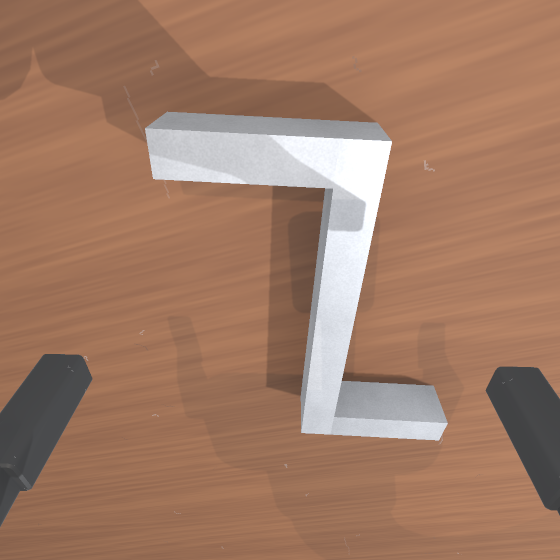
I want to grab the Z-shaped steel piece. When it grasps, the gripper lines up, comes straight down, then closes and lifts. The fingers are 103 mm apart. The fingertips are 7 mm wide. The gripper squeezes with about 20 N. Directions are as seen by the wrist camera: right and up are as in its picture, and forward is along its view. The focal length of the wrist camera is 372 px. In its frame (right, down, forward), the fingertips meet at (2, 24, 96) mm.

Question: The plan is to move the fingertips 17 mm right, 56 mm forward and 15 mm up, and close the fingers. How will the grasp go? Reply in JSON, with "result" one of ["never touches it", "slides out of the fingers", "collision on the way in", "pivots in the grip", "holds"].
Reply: {"result": "holds"}

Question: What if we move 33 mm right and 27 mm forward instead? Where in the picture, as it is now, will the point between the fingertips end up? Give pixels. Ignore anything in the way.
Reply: (385, 352)

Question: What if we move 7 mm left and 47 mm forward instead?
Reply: (265, 342)

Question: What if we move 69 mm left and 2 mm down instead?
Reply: (19, 380)

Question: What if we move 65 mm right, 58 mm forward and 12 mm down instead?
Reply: (441, 366)

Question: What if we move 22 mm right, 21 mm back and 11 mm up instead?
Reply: (396, 345)

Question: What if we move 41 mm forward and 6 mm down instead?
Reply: (284, 360)

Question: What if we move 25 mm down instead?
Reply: (286, 469)

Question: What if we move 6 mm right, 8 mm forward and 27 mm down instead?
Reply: (307, 462)
